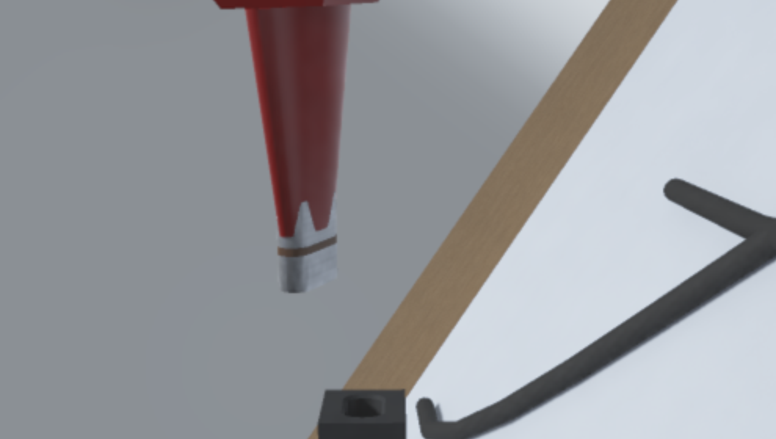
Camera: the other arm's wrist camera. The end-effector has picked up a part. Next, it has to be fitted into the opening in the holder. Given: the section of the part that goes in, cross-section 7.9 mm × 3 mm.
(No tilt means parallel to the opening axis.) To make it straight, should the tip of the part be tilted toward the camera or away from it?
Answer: The tip should be tilted 5.0° toward the camera.
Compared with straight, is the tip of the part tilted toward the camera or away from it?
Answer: The tip is tilted 5.0° away from the camera.
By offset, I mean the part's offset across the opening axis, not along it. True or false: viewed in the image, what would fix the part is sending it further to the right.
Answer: True
